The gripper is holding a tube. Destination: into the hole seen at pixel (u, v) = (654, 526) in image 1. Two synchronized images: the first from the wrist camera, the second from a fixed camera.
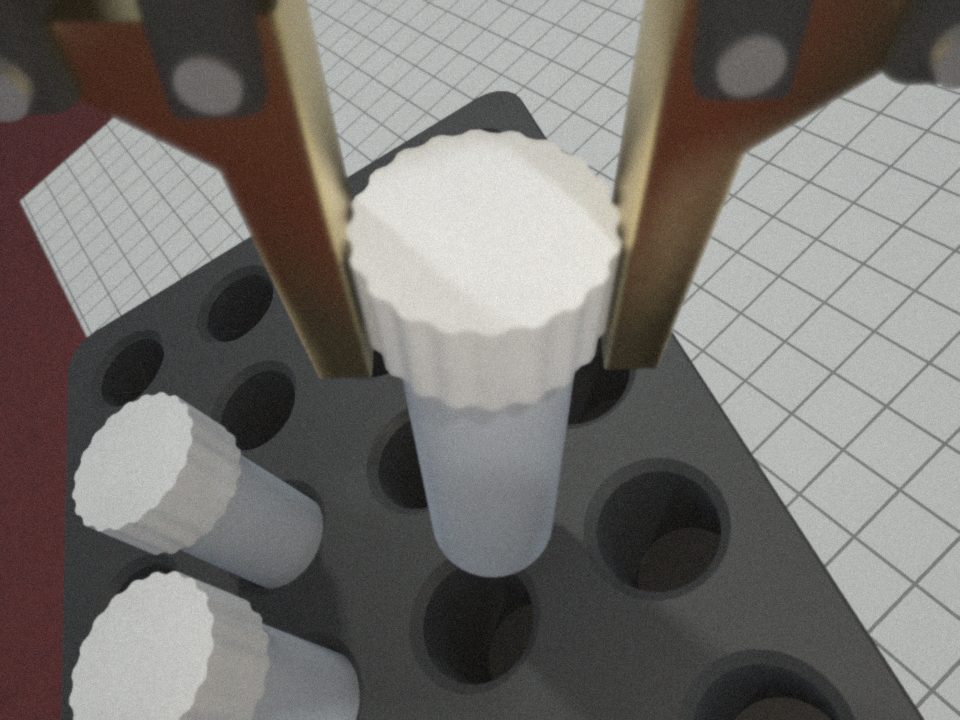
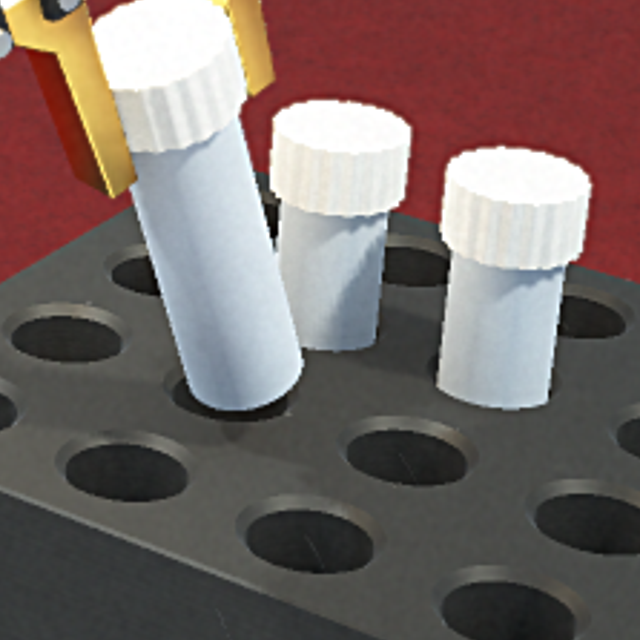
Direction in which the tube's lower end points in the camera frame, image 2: [0.26, 0.79, 0.55]
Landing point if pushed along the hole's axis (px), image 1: [516, 540]
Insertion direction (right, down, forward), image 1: [0.40, 0.49, 0.77]
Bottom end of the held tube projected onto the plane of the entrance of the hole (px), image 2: [241, 430]
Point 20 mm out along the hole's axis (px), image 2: [133, 369]
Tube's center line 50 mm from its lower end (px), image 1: [488, 377]
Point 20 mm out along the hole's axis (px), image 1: [626, 486]
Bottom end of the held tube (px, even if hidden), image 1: [492, 519]
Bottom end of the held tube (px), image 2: [246, 373]

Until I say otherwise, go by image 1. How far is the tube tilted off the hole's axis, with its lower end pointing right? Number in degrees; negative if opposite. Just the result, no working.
-22
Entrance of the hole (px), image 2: [127, 464]

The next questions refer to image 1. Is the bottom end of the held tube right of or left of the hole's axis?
Left

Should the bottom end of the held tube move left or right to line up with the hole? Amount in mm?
Right, 27.3 mm
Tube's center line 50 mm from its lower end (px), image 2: [189, 171]

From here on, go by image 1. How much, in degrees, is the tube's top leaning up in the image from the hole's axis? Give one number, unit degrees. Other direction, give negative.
1

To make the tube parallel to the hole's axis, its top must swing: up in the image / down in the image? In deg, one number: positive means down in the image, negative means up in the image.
1
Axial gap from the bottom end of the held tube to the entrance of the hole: 12.3 mm

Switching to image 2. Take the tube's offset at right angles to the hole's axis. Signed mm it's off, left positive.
-21.1 mm

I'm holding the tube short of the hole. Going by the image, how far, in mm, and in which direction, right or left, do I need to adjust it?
21.1 mm, left
